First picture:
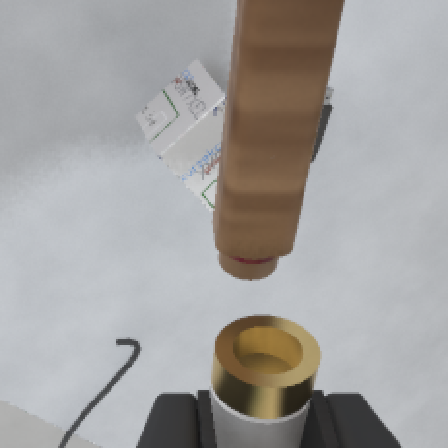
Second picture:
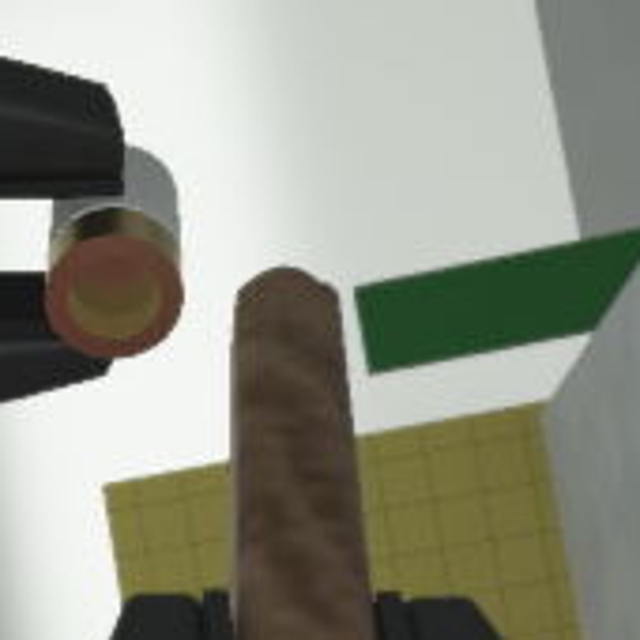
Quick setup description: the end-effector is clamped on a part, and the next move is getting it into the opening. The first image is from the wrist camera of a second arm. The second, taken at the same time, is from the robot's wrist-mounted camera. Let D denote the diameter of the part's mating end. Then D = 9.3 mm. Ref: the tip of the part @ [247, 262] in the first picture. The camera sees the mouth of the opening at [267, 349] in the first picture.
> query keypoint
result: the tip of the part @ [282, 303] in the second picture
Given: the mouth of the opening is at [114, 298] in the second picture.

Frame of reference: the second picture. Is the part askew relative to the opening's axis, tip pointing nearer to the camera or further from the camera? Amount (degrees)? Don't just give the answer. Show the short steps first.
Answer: If it were straight, the part would be seen about 30° from end-on
It's seen about 30° from end-on
Its tail end leans 30 - 30 = 0°
=> 0°
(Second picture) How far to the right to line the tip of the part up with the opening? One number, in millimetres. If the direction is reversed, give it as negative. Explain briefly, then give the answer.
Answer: Tip at [282, 303], opening at [114, 298]
Gap along the axis ≈ 2.0 mm
Pushed straight in, it lands at [281, 294]
Its miss has a component of 167.1 px to the right
Scale that way ≈ 9.3 px/mm
Offset = 167.1 / 9.3 = 18.0 mm
=> -18.0
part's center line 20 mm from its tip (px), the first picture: [265, 148]
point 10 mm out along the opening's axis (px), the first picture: [277, 295]
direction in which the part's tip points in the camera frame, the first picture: [-0.01, 0.64, 0.77]
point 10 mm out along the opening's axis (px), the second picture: [113, 346]
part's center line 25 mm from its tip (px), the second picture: [289, 435]
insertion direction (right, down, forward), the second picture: [0.03, -0.65, 0.76]
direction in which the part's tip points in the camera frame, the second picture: [0.08, -0.65, 0.75]
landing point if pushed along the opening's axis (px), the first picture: [246, 272]
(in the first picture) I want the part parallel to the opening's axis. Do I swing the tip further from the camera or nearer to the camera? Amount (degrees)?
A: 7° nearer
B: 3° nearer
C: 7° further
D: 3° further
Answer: B
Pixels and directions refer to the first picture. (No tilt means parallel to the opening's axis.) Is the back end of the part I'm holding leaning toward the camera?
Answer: Yes.
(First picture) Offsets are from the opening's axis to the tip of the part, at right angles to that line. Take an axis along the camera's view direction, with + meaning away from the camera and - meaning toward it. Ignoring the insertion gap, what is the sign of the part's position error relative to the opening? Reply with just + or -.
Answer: +
